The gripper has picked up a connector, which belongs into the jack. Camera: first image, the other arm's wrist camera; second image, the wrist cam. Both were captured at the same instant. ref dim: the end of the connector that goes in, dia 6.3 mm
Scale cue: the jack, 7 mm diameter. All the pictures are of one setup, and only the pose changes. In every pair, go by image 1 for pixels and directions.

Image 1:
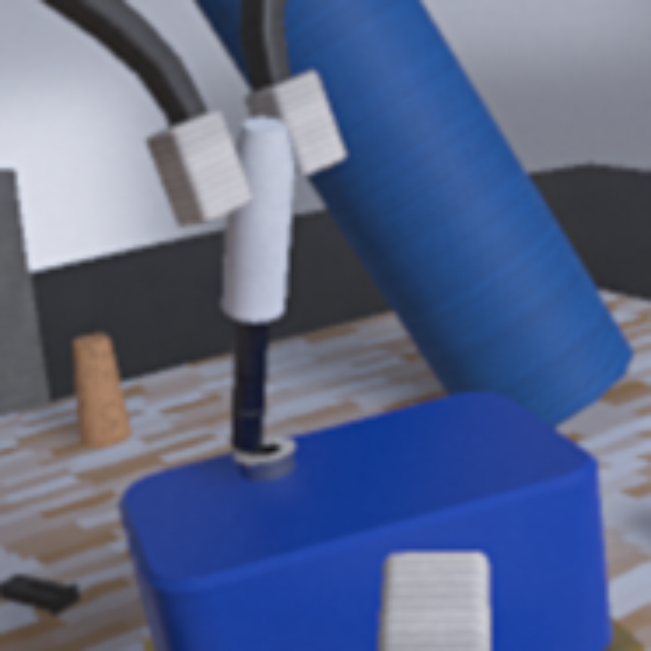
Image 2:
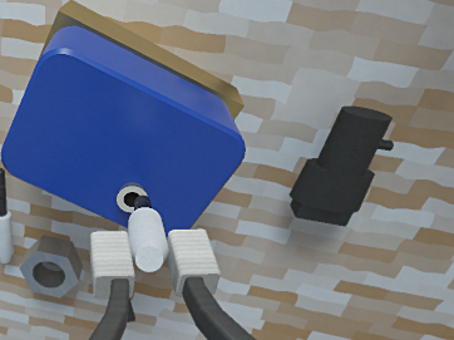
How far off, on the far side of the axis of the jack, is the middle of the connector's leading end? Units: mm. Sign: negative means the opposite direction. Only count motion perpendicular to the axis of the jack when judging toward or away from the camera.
-2.3

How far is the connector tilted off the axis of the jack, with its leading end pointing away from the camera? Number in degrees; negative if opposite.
14.9

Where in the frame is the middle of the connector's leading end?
(246, 447)

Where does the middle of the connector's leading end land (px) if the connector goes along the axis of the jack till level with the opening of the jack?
(248, 458)

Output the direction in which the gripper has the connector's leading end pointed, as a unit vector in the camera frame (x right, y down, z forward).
[-0.14, 0.80, 0.59]

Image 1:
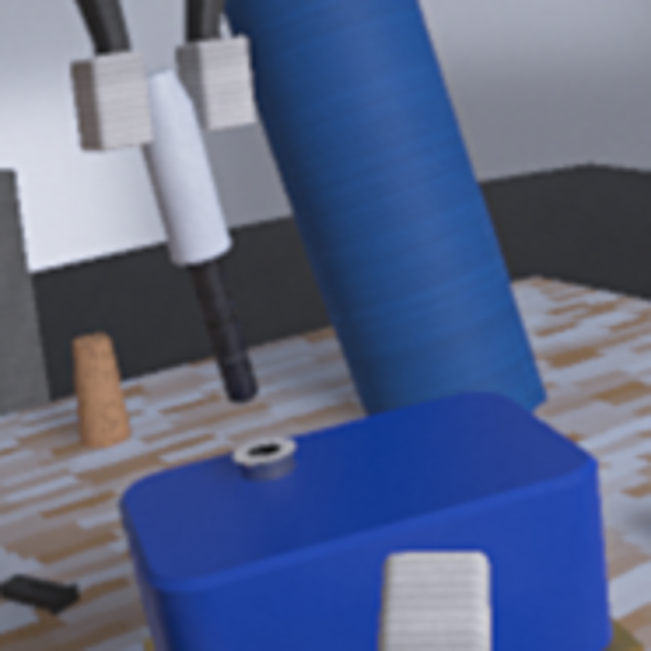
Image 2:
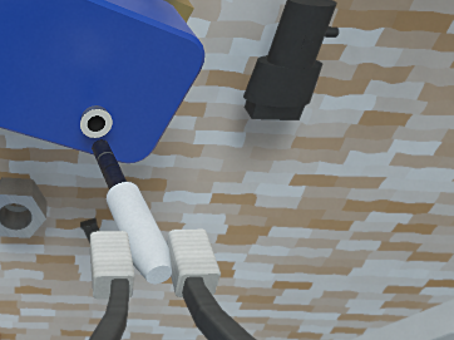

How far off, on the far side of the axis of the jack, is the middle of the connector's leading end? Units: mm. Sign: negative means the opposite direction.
2.7

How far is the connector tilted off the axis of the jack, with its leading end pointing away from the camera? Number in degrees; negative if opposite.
3.9

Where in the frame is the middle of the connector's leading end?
(244, 399)

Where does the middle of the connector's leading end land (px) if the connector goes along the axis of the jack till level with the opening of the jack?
(253, 447)

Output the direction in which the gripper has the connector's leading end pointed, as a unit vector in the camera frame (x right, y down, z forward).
[0.19, 0.85, 0.49]
